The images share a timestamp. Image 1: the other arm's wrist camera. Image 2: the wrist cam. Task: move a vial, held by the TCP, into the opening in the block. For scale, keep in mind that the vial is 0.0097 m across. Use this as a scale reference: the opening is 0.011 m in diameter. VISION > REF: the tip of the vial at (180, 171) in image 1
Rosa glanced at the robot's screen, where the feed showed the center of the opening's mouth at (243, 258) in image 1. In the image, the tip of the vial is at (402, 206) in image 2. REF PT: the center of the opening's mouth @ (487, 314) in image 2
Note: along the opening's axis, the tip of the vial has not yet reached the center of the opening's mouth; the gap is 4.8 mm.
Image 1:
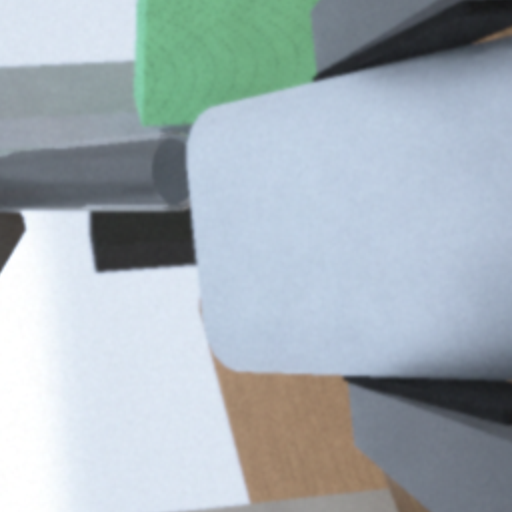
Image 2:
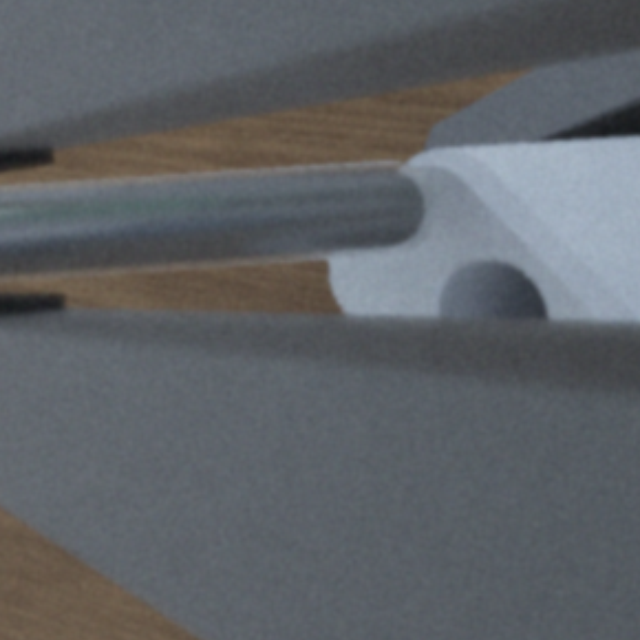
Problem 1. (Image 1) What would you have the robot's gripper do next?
Tilt the vial's tail end 5° toward the bottom of the picture and 6° nearer to the camera, pivoting on its leading end. Shift the vial 11.4 mm toward the bottom of the picture and 3.9 mm further from the camera. Then push it straight in.
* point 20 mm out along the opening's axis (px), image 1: (135, 267)
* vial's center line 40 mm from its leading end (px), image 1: (19, 180)
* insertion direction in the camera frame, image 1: [0.66, -0.07, -0.75]
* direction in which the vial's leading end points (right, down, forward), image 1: [0.59, 0.03, -0.80]
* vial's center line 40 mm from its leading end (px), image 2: (30, 232)
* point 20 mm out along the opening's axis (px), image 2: (321, 331)
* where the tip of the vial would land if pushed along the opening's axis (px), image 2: (440, 204)
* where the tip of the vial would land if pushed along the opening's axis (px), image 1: (208, 165)
